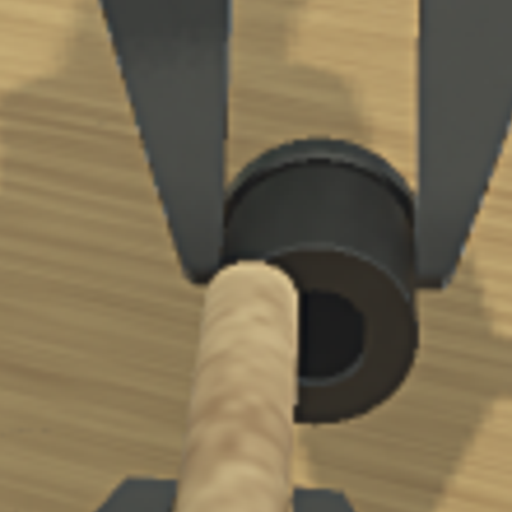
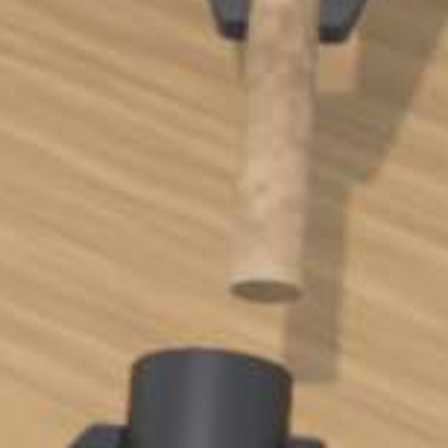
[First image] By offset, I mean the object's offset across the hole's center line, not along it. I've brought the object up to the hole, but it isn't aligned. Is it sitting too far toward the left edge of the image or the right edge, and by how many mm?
The left edge, 7.9 mm

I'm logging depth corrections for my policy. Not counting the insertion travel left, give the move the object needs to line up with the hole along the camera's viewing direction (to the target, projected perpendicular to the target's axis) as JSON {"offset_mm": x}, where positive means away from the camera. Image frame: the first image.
{"offset_mm": 9.6}

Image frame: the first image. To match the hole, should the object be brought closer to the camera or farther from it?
Farther

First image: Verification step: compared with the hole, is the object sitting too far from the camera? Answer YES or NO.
NO

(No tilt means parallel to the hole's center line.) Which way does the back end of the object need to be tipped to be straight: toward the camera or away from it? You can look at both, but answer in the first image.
The back end needs to be tipped away from the camera.
